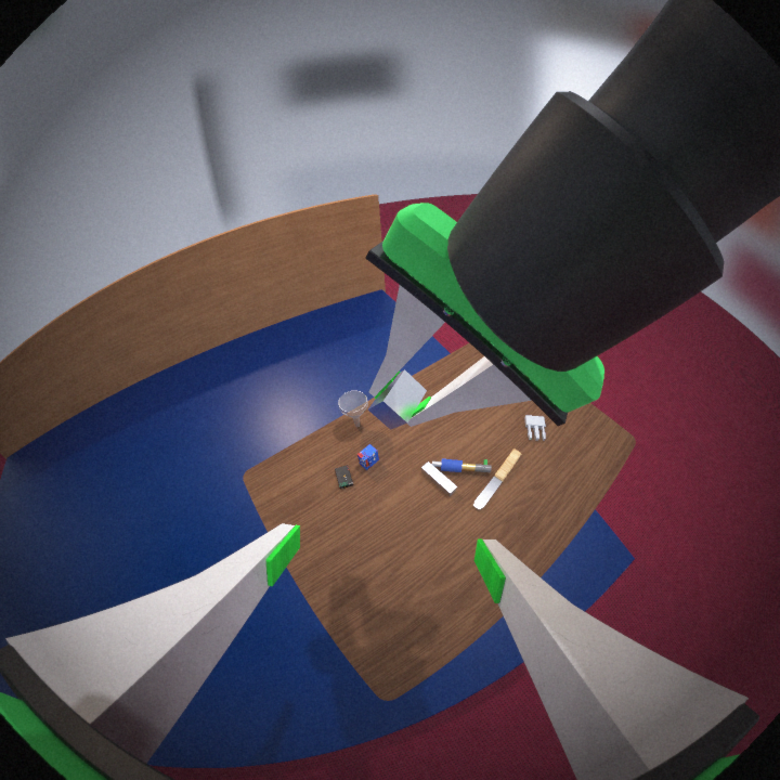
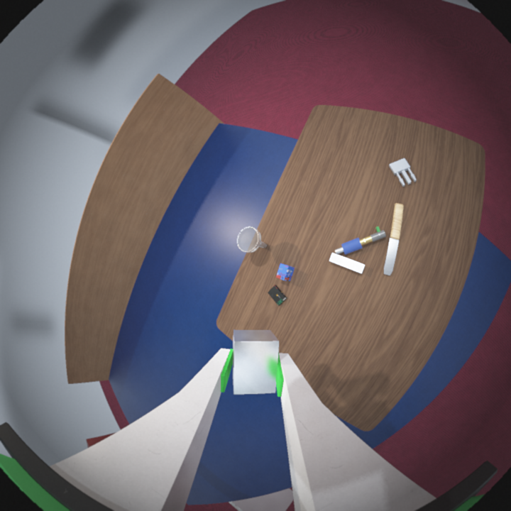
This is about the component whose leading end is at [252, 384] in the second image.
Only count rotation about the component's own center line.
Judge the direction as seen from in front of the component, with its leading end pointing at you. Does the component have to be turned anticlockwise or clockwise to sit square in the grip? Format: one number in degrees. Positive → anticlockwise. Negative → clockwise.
8
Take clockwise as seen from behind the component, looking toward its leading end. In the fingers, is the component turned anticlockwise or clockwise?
anticlockwise
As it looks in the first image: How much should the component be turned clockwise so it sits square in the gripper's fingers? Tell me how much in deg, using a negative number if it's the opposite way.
-8
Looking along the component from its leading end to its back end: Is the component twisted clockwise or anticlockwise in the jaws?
clockwise
